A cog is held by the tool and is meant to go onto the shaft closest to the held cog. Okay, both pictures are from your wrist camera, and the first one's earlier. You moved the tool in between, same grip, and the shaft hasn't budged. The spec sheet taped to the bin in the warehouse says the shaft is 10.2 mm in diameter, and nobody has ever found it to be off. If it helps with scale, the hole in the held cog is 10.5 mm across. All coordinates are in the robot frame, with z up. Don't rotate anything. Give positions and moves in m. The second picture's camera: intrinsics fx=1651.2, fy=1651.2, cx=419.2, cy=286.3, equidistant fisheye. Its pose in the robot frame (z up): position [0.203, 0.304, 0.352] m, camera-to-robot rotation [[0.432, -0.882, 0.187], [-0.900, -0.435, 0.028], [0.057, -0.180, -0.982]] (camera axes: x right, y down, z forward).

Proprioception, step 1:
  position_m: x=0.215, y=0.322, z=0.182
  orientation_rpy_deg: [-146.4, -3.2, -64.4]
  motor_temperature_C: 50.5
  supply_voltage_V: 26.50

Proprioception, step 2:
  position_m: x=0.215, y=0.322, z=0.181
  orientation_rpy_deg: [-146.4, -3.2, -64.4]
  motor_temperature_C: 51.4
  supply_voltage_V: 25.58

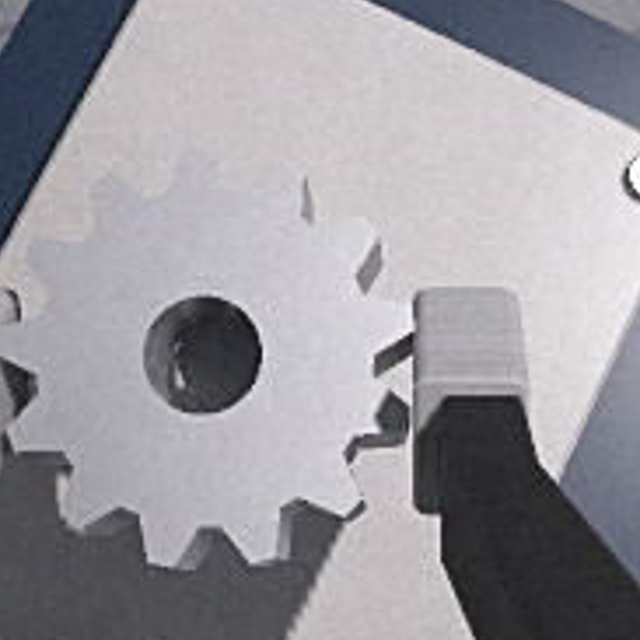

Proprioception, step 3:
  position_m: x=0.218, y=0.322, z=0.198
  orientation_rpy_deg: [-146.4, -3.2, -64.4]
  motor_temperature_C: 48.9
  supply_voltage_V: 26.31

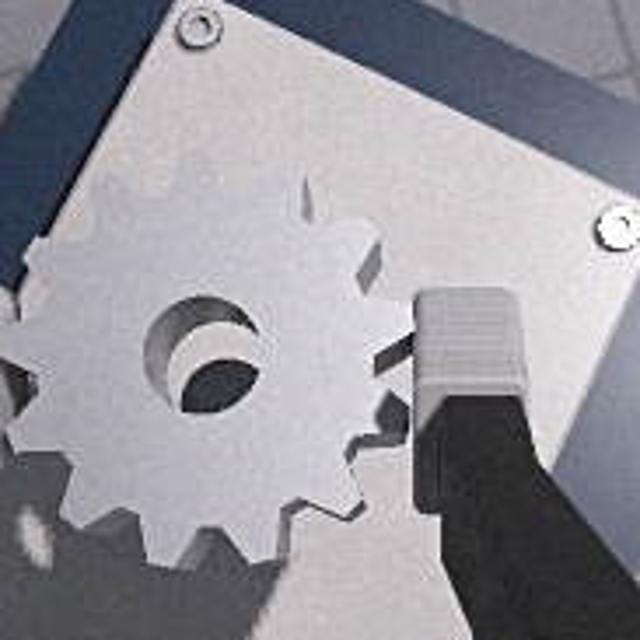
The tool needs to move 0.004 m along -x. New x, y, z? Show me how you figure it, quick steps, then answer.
Now at x=0.218, y=0.322, z=0.198
Move by x=-0.004, y=0.000, z=0.000
x: 0.218 - 0.004 = 0.214
y: 0.322 + 0.000 = 0.322
z: 0.198 + 0.000 = 0.198
Final answer: x=0.214, y=0.322, z=0.198

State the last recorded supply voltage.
26.31 V

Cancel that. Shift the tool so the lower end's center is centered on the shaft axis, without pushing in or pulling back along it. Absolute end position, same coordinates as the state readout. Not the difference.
x=0.217, y=0.322, z=0.198
